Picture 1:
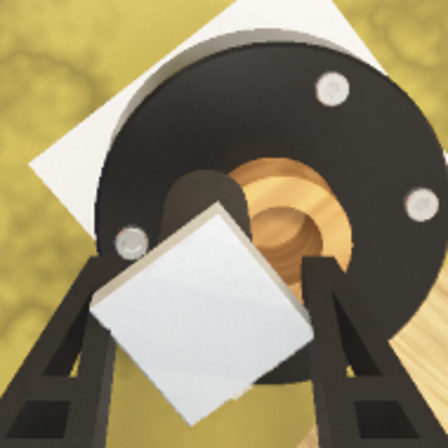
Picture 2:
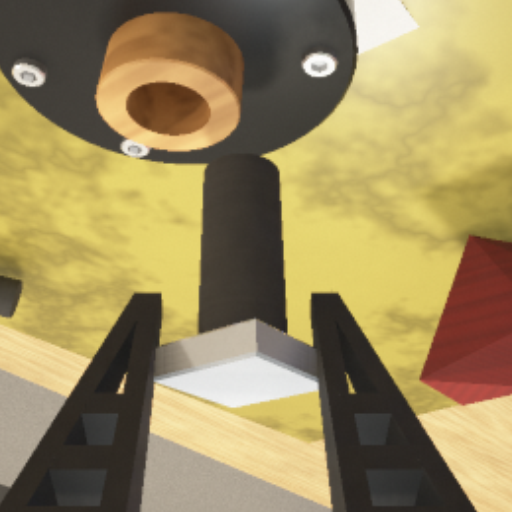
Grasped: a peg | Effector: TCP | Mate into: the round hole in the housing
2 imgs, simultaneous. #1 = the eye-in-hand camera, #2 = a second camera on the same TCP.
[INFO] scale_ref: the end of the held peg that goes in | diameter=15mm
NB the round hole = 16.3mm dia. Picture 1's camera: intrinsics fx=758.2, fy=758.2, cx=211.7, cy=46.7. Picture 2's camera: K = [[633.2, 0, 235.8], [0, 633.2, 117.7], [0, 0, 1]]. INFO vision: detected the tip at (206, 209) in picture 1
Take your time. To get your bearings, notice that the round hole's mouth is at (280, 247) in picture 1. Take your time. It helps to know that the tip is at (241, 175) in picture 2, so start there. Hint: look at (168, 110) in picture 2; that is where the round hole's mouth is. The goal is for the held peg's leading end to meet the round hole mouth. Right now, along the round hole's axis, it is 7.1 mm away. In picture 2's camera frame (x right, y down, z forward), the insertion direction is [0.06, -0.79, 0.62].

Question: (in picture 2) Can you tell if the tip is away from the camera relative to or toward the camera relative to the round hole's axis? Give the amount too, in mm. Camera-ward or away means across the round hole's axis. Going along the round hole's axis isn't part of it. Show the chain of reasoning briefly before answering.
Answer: Picture 2: tip at (241, 175), round hole at (168, 110)
Picture 1: tip at (206, 209), round hole at (280, 247)
Let g be the gap along the axis, d the offset away from picture 2's camera, and s the offset to the right in picture 2
s ≈ 15.5 mm
In picture 2 it looks 10.4 mm out along the axis: 0.79 g + 0.61 d - 0.05 s = 10.4
In picture 1 it looks -10.3 mm out along the axis: 0.42 g - 0.82 d - 0.38 s = -10.3
Solving: g = 7.2 mm, d = 9.0 mm
Final answer: Away, 9.0 mm
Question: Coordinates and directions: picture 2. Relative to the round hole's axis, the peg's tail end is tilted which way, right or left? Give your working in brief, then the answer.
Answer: Tip at (241, 175)
30 mm back along its center line: (242, 325)
If it were straight, that would be at (232, 325)
The difference has a component of 10.1 px right
At about 5.96 px/mm, that's 10.1 / 5.96 = 1.7 mm
Its tail end leans asin(1.7 / 30) = 3° that way, so its tip points left
Final answer: Right
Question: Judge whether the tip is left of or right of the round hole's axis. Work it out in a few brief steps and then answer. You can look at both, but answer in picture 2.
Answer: Tip at (241, 175), round hole at (168, 110)
Gap along the axis ≈ 7.1 mm
Pushed straight in, it lands at (243, 145)
Its miss has a component of 78.6 px right
Scale that way ≈ 5.07 px/mm
Offset = 78.6 / 5.07 = 15.5 mm
Final answer: Right
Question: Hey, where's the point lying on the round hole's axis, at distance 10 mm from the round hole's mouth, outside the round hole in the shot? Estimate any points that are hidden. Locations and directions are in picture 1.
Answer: (288, 270)
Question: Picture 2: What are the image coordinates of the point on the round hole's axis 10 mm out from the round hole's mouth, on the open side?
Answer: (161, 152)
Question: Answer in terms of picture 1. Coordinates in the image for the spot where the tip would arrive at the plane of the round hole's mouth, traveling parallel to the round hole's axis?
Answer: (204, 195)
